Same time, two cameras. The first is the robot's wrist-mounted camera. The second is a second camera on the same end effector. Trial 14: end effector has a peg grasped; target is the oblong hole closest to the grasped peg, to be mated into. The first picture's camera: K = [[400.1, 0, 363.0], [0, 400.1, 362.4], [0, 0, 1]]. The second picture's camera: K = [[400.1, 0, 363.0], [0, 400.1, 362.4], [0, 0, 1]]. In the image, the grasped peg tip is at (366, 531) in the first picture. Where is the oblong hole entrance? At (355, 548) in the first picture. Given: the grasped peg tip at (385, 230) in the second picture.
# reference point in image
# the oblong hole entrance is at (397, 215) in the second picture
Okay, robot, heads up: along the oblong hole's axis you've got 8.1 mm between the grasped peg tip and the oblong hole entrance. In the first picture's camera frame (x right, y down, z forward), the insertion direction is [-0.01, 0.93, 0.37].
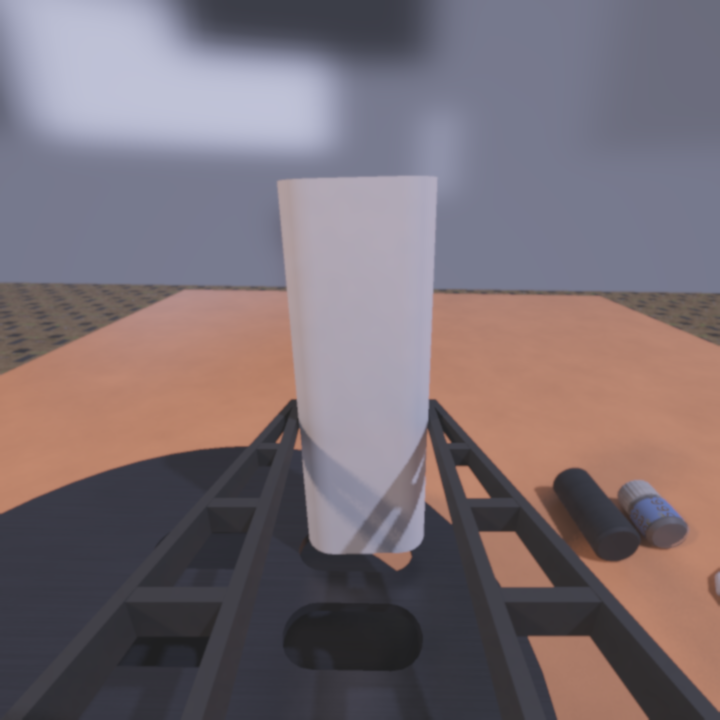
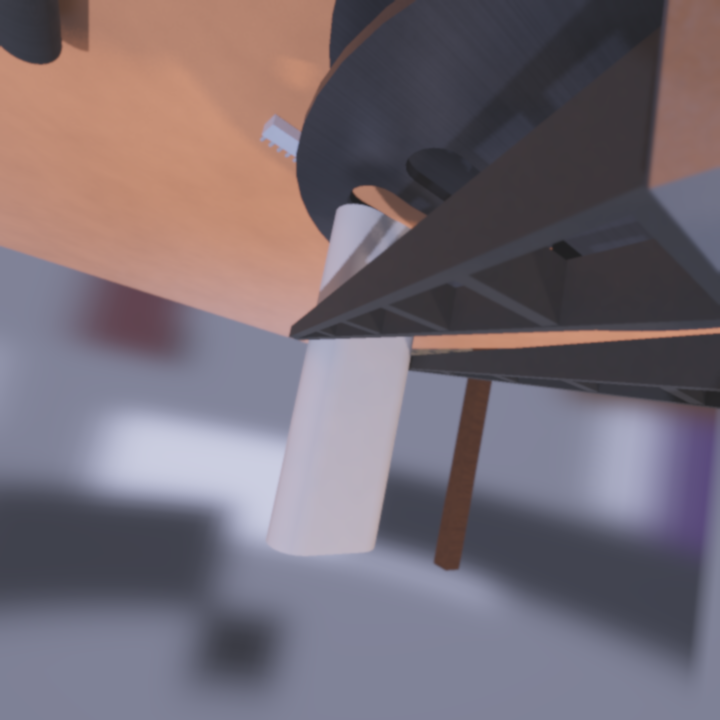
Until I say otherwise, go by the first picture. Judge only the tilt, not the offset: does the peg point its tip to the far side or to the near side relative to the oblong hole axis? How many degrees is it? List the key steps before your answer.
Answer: If it were straight, the peg would be seen about 45° from end-on
It's seen about 46° from end-on
Its tail end leans 46 - 45 = 1° to the far side, so its tip points to the near side
Answer: 1° to the near side
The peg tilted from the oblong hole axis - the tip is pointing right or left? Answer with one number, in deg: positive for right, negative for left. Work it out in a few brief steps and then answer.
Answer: Tip at (366, 531)
50 mm back along its center line: (363, 409)
If it were straight, that would be at (368, 411)
The difference has a component of 5.1 px left
At about 3.13 px/mm, that's 5.1 / 3.13 = 1.6 mm
Its tail end leans asin(1.6 / 50) = 2° that way, so its tip points right
Answer: 2
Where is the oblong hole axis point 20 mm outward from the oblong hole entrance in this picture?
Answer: (355, 505)
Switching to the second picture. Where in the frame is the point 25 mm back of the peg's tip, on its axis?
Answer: (372, 293)
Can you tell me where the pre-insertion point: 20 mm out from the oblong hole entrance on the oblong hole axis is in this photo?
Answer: (387, 263)
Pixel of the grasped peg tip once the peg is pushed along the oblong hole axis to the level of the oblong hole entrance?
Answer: (390, 210)
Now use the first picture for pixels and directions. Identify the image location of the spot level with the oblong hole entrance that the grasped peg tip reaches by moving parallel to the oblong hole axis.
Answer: (366, 548)
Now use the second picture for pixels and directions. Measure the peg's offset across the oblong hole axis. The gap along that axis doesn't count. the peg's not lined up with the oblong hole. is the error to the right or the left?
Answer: to the left
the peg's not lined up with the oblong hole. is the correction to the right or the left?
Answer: to the right
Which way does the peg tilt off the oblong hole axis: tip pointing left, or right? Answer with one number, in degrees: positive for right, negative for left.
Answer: -1
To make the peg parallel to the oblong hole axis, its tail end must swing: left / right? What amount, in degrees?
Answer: 1° left
